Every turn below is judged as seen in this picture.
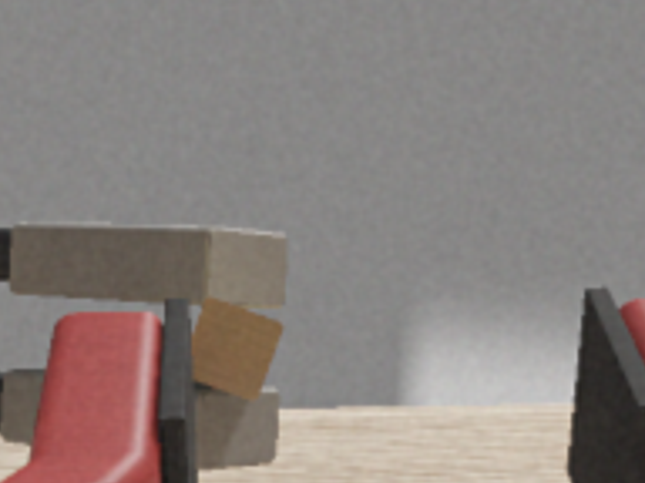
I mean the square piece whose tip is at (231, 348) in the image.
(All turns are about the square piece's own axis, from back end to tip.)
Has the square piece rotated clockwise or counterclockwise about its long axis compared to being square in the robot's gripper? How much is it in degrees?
17 degrees clockwise
